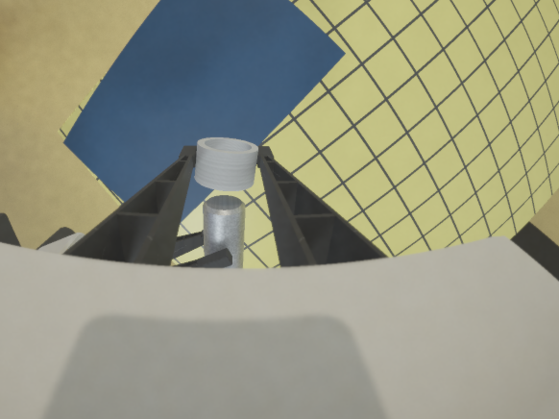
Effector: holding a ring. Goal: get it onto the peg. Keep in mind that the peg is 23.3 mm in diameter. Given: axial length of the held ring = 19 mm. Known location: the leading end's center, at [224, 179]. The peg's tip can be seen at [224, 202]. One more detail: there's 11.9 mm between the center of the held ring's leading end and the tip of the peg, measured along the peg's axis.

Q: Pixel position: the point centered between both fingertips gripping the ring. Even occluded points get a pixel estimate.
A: [226, 151]

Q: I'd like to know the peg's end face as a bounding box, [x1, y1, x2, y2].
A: [206, 195, 241, 210]

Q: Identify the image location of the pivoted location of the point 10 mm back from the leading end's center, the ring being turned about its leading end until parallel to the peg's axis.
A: [224, 162]

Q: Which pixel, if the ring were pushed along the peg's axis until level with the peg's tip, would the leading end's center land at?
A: [224, 199]

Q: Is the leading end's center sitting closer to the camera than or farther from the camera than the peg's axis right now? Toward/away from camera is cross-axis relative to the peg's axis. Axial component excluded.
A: farther

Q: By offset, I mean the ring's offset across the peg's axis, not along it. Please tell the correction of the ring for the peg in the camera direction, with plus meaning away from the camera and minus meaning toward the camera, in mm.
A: -3.0 mm
